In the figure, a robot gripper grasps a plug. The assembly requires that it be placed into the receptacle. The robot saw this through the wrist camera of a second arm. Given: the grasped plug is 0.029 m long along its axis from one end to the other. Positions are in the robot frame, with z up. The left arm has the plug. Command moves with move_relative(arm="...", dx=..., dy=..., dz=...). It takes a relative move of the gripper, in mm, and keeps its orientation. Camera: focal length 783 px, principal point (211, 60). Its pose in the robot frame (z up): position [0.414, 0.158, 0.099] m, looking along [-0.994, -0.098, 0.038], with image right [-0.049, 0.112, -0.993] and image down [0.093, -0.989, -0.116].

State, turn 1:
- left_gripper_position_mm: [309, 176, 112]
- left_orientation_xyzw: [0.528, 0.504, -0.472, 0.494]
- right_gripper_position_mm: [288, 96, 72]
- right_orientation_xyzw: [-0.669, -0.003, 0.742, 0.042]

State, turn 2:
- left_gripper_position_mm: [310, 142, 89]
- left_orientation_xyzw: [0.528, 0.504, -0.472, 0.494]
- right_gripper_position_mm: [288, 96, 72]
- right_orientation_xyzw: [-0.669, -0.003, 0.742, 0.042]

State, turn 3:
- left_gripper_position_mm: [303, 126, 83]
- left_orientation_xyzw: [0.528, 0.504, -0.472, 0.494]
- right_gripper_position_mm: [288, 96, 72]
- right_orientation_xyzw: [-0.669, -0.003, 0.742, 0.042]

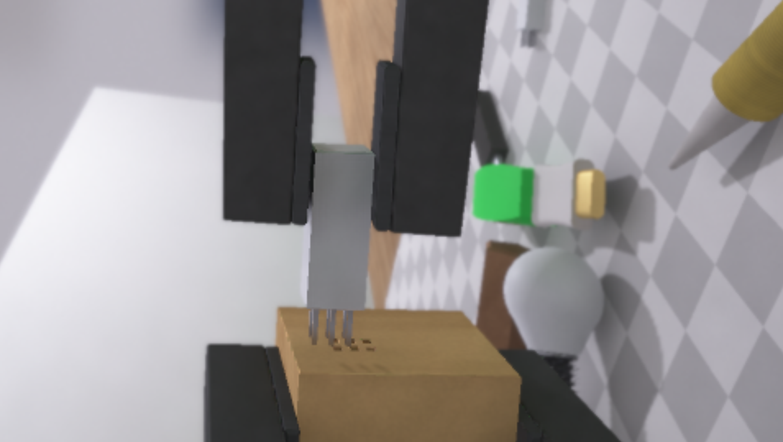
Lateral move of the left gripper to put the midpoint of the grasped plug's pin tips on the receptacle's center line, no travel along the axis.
move_relative(arm="left", dx=-2, dy=0, dz=-4)
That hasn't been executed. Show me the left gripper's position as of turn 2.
[310, 142, 89]
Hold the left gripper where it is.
move_relative(arm="left", dx=0, dy=0, dz=0)
